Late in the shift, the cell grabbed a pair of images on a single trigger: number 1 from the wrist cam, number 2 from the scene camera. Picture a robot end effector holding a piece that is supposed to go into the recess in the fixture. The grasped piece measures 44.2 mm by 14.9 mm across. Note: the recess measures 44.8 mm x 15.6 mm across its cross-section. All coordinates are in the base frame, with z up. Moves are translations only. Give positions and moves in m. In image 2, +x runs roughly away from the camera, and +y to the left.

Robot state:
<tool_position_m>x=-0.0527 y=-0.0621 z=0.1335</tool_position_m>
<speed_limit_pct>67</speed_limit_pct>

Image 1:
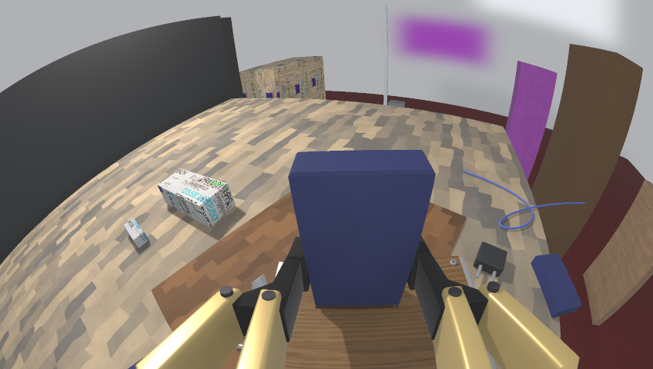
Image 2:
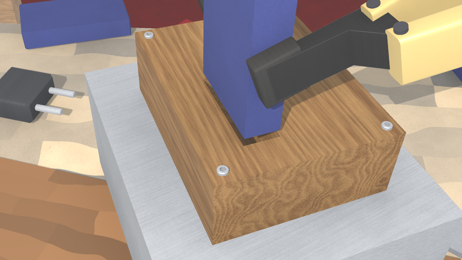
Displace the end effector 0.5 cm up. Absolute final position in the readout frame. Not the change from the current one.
x=-0.0527 y=-0.0621 z=0.1385
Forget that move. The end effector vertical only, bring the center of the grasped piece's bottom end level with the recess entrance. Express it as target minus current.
x=0.0000 y=0.0000 z=-0.0024
